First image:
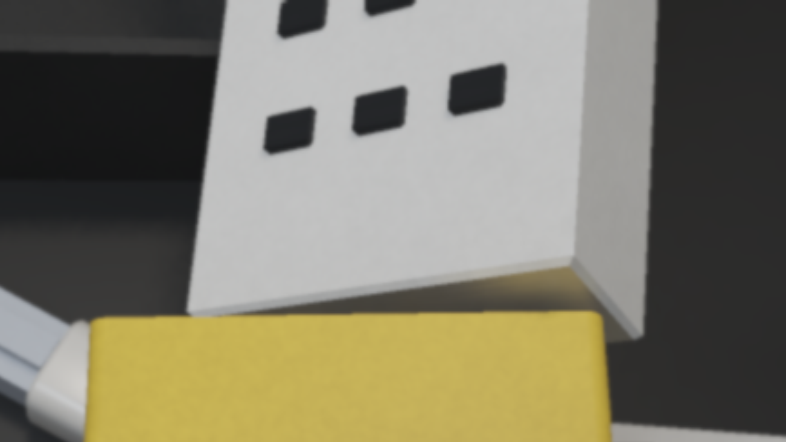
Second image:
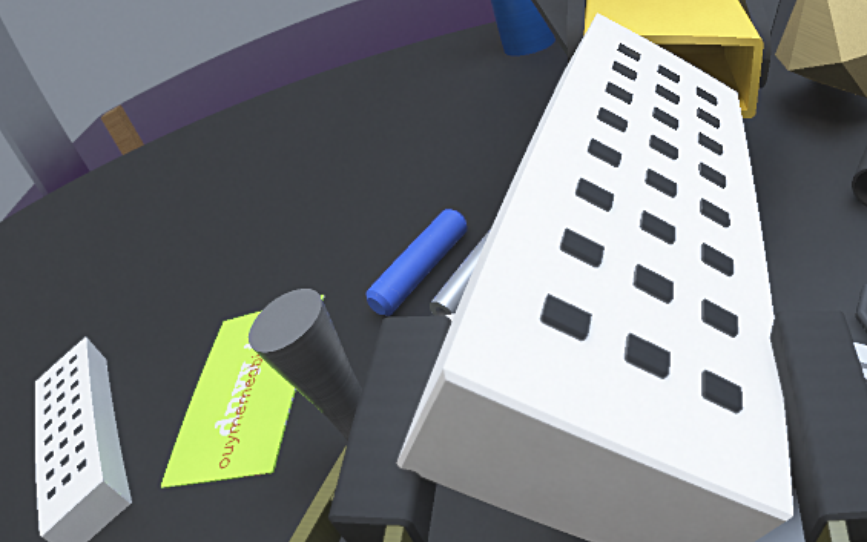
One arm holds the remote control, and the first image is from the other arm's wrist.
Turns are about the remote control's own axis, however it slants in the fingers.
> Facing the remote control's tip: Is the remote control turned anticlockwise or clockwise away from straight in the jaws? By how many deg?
Anticlockwise, 30 deg
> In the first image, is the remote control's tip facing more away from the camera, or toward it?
Toward
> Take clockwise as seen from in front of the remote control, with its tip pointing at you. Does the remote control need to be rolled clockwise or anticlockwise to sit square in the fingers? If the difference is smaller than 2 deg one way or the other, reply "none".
Clockwise
